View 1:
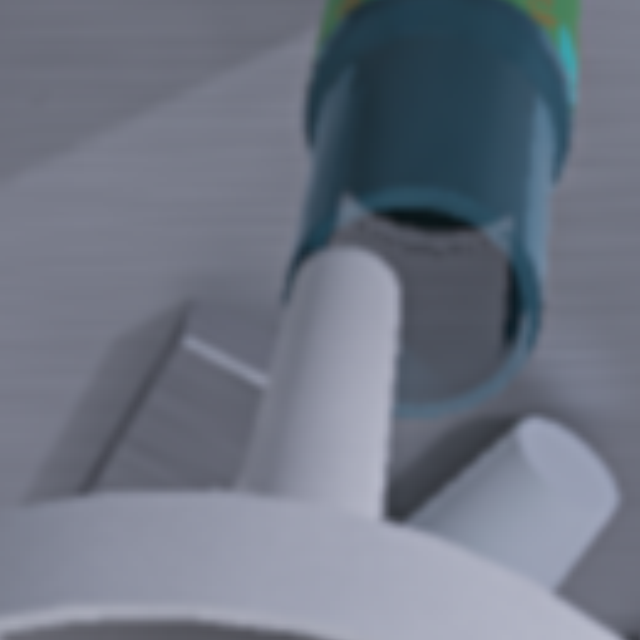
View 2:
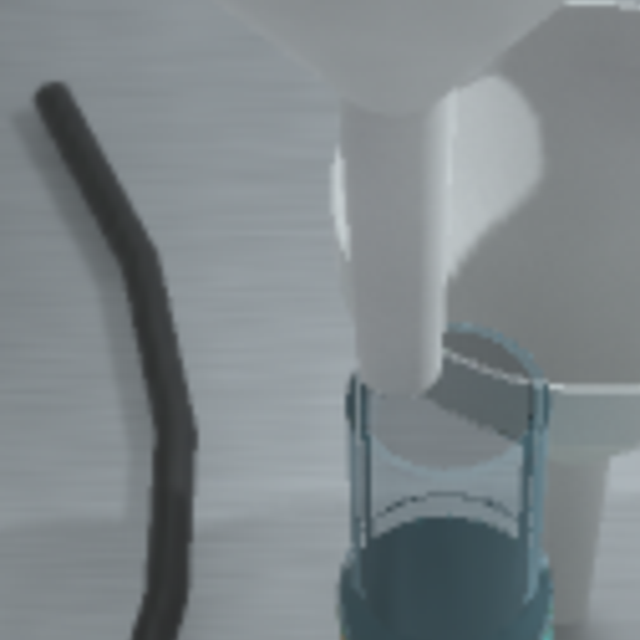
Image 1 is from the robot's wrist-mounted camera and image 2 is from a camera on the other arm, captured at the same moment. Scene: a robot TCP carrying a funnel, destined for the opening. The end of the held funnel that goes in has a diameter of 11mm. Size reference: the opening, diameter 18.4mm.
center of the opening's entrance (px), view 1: [412, 308]
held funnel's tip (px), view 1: [345, 296]
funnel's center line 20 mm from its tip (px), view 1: [323, 425]
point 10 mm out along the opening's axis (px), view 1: [404, 369]
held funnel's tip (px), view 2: [399, 364]
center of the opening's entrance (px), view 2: [448, 399]
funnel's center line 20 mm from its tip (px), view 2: [397, 231]
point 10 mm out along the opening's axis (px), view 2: [449, 335]
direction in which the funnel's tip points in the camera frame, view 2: [0.02, 0.53, 0.85]
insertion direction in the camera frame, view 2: [0.02, 0.53, 0.85]
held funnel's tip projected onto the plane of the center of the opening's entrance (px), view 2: [399, 379]
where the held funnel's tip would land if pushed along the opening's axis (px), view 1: [348, 282]

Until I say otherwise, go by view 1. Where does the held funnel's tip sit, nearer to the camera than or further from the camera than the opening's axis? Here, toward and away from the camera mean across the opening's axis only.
nearer

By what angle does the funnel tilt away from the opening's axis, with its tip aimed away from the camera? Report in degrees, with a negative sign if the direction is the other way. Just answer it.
0.0

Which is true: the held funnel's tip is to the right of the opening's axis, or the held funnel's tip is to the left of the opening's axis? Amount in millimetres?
left, 6 mm

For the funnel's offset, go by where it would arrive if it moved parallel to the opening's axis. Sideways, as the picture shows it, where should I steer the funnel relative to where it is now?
Further right
